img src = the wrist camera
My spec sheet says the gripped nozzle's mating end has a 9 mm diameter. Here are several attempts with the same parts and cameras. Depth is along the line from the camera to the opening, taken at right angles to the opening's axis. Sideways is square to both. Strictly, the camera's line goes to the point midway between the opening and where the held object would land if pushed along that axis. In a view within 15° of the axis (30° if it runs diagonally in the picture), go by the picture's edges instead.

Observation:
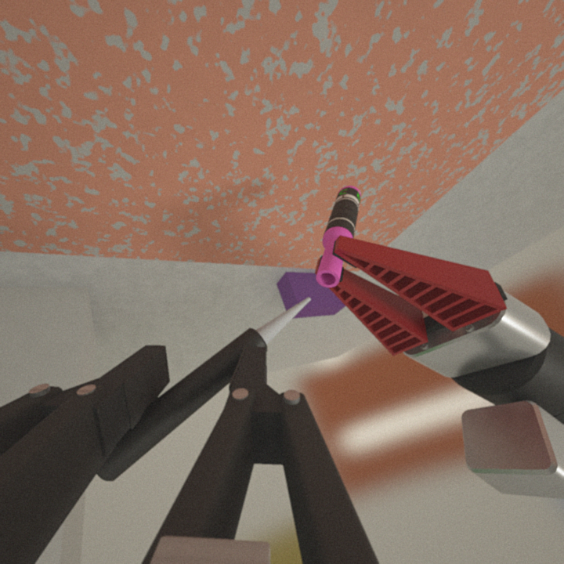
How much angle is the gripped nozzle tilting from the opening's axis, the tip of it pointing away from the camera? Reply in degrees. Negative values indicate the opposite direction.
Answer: -8
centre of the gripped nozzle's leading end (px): [309, 298]

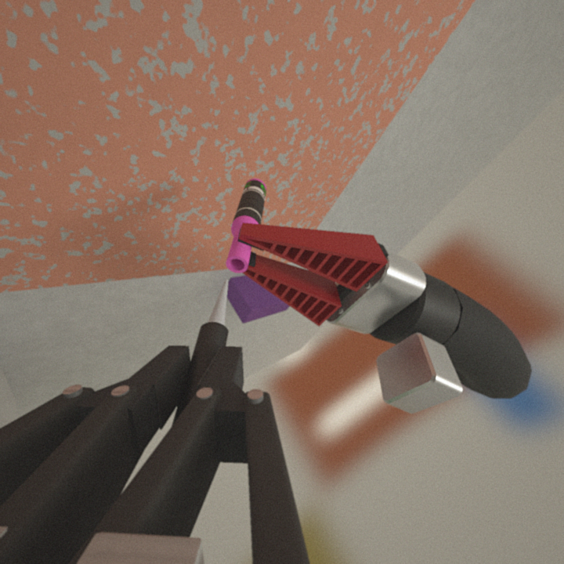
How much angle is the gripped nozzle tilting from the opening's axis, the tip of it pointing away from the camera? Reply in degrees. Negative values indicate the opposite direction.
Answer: -2
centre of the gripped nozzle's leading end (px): [226, 280]

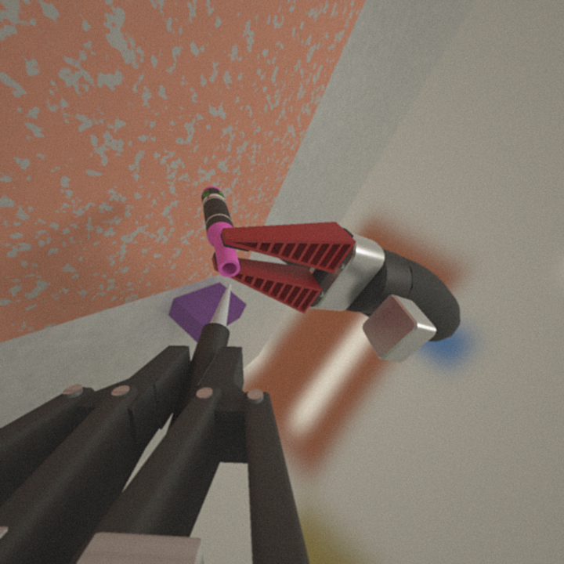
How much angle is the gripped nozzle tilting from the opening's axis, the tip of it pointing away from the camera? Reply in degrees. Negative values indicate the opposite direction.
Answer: 1
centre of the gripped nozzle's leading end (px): [229, 284]

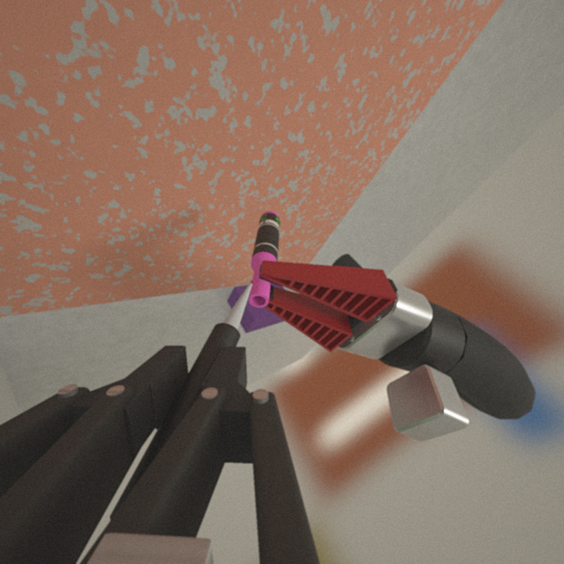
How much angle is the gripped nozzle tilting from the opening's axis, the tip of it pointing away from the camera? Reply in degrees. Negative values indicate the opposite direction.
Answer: -4
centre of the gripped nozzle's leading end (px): [250, 284]

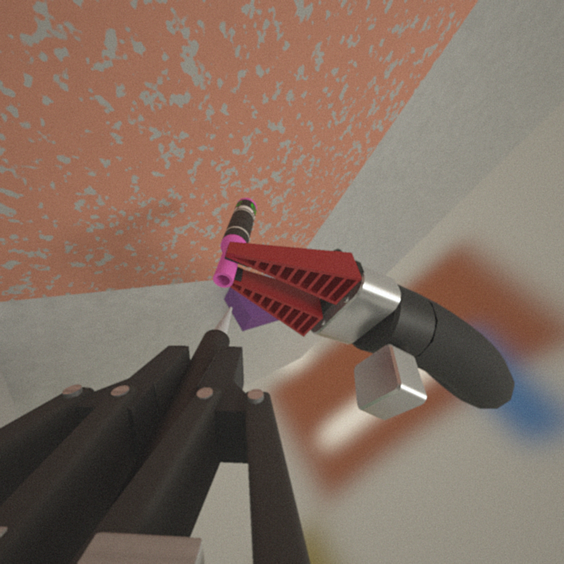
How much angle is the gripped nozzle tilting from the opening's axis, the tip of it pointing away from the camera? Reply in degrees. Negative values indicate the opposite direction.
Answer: 19
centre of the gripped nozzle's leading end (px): [230, 308]

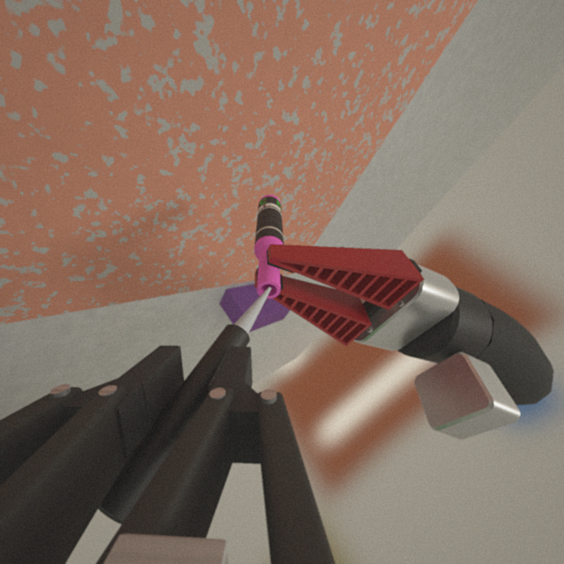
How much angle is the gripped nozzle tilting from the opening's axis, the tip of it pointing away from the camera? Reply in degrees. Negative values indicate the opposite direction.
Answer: -3
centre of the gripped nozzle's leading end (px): [269, 288]

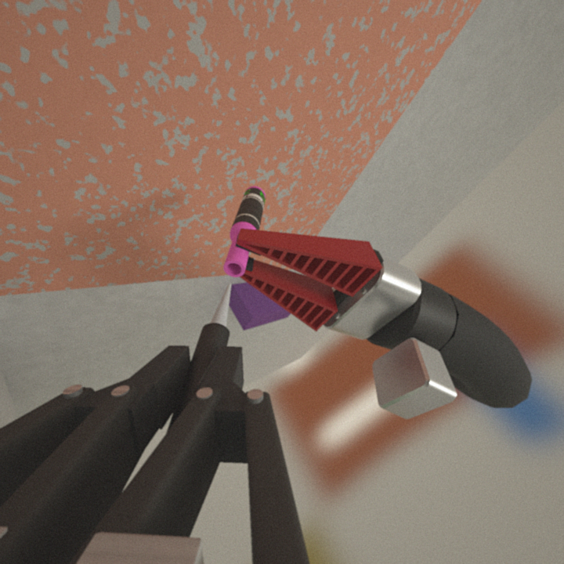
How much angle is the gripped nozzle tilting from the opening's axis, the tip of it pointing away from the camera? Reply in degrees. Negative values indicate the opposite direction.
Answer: 0
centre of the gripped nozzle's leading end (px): [229, 284]

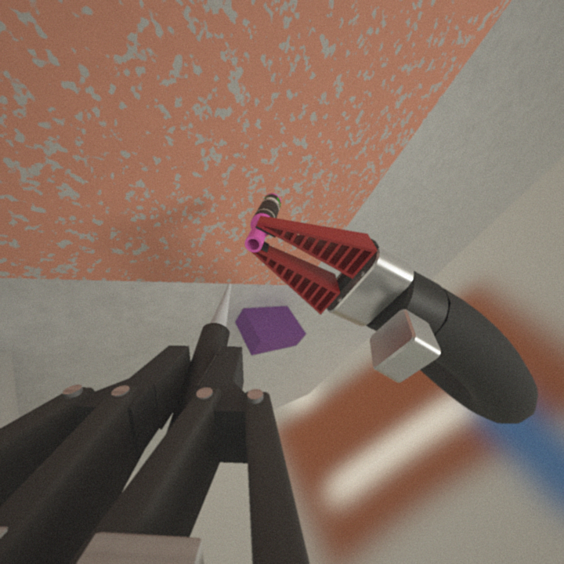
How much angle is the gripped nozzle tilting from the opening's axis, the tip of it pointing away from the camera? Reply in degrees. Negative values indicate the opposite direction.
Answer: -5
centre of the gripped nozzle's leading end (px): [229, 284]
